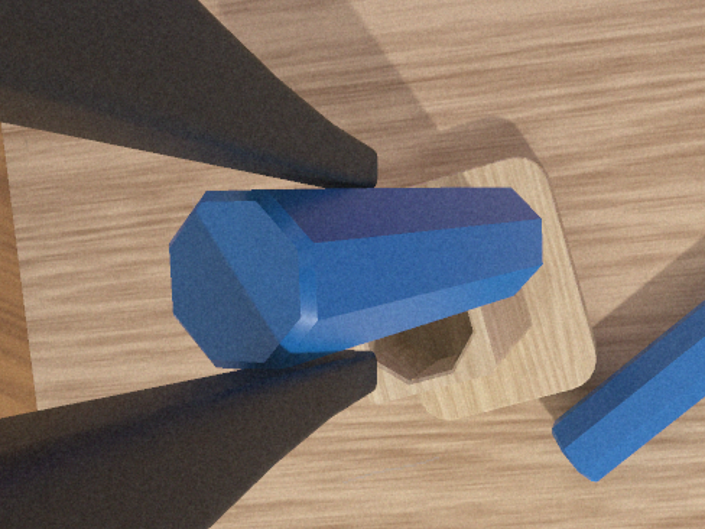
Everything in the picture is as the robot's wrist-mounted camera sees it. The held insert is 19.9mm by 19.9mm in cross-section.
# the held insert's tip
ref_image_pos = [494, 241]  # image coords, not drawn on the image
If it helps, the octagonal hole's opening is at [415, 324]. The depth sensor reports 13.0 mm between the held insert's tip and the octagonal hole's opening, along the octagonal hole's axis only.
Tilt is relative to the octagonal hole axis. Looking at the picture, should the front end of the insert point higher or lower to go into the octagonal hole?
lower
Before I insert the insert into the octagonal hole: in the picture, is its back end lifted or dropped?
Dropped
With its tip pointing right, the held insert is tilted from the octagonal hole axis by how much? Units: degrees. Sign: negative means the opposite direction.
+15.6
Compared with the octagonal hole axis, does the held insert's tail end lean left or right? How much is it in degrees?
15.6 deg left
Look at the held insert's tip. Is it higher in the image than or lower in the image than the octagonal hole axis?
higher
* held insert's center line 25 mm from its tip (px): [429, 251]
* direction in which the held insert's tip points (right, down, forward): [0.36, -0.08, 0.93]
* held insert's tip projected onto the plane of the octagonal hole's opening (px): [504, 239]
